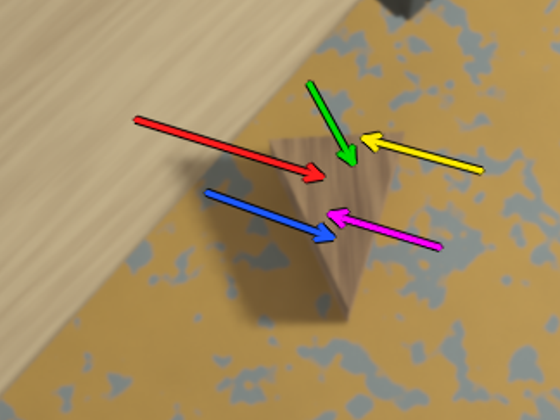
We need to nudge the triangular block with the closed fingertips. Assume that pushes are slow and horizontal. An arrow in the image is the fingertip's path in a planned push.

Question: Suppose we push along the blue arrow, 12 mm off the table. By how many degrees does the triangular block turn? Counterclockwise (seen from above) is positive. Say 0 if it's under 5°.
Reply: 21

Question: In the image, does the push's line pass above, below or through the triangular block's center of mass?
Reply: Below it

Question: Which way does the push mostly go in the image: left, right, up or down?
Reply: right

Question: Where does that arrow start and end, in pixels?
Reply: From (207, 192) to (331, 237)
